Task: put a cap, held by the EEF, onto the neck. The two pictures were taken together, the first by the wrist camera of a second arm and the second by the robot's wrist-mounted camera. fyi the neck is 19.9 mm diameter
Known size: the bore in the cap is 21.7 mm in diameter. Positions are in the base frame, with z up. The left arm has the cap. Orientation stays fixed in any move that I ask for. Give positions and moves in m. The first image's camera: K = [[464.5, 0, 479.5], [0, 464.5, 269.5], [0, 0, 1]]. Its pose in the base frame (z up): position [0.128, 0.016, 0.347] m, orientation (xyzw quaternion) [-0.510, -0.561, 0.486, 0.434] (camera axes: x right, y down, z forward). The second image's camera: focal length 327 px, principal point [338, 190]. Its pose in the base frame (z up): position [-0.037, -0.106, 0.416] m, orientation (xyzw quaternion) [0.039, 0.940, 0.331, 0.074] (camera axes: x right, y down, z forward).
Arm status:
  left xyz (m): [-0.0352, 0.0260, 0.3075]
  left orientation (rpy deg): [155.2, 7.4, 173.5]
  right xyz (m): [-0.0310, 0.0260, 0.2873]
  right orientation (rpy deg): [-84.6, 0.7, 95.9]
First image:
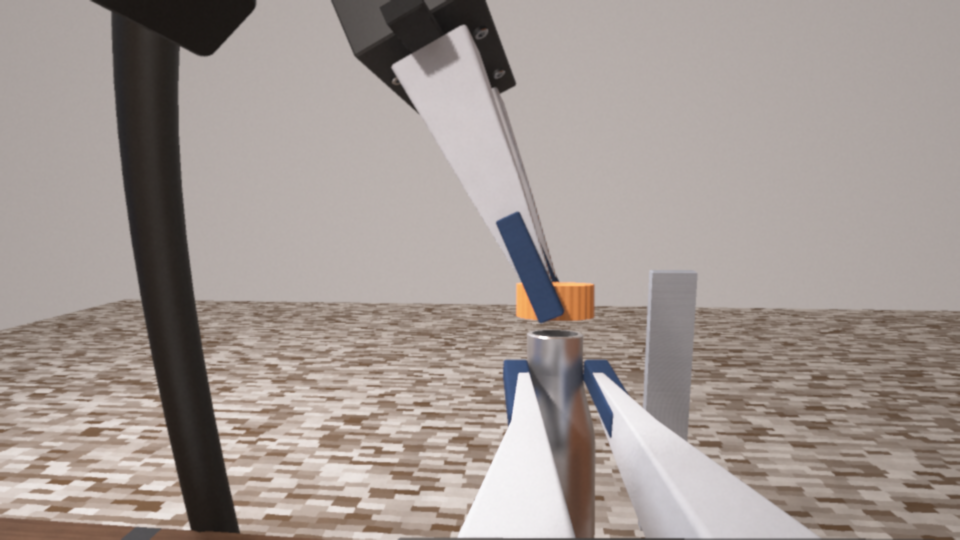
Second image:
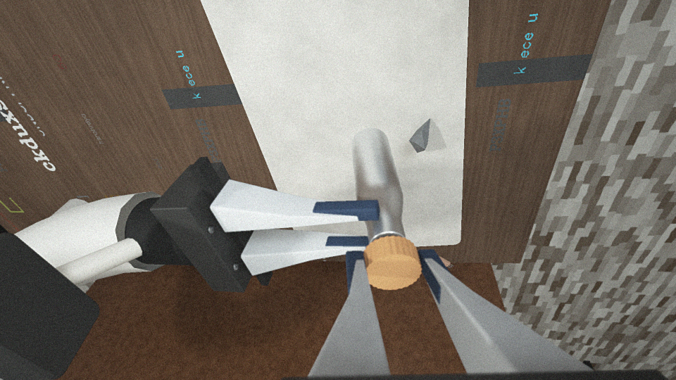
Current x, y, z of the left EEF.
[-0.0352, 0.0260, 0.3075]
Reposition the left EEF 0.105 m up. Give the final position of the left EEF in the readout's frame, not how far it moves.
[-0.0352, 0.0260, 0.4125]
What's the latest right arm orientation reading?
[-84.6, 0.7, 95.9]
